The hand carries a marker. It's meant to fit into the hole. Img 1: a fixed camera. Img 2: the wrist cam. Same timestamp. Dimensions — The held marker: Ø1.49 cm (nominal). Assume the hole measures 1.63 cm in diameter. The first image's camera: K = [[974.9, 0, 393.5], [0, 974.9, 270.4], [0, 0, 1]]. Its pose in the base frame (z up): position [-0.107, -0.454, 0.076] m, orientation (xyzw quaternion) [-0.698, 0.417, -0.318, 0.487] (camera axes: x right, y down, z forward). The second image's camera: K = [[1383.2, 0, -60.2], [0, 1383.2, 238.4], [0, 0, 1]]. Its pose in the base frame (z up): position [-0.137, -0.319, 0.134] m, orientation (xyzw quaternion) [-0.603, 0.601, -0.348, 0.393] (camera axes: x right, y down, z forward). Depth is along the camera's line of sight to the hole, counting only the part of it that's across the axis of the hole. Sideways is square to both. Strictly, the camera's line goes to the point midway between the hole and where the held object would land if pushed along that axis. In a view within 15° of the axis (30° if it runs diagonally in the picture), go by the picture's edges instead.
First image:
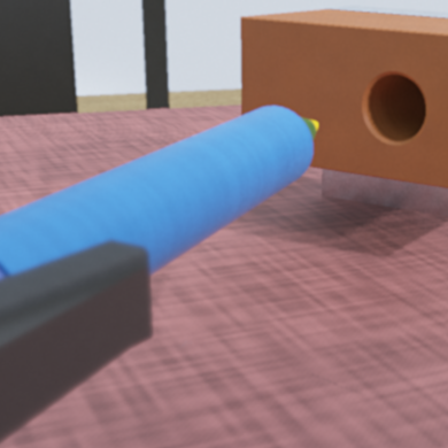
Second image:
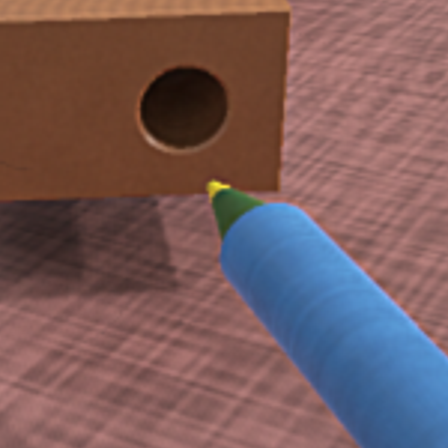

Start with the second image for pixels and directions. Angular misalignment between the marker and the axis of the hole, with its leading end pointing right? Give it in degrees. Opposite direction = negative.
-12
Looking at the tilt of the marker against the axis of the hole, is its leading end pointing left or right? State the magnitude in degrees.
Left, 12°
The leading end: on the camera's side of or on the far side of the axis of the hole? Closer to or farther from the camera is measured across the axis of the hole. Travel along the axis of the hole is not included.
Camera's side
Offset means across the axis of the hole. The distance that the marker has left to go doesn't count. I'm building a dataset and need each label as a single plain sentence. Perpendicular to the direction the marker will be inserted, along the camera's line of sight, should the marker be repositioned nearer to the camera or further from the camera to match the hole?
It should be repositioned further from the camera.
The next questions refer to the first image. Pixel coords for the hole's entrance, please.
[394, 108]
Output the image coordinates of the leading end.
[315, 124]
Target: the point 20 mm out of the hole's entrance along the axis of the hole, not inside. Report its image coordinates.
[354, 120]
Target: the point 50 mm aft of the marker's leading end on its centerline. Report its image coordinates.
[215, 177]
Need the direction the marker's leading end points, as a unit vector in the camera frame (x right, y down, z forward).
[0.25, -0.31, 0.92]
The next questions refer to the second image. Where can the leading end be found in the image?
[211, 185]
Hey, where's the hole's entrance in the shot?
[184, 110]
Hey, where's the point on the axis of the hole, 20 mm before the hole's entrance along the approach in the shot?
[198, 152]
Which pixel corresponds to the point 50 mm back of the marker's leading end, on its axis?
[349, 341]
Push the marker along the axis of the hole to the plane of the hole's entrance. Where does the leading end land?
[184, 102]
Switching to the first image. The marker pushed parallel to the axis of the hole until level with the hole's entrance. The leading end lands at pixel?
[394, 102]
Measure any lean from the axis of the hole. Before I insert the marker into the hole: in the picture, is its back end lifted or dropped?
Dropped
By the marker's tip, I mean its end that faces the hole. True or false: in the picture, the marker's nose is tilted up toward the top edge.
True
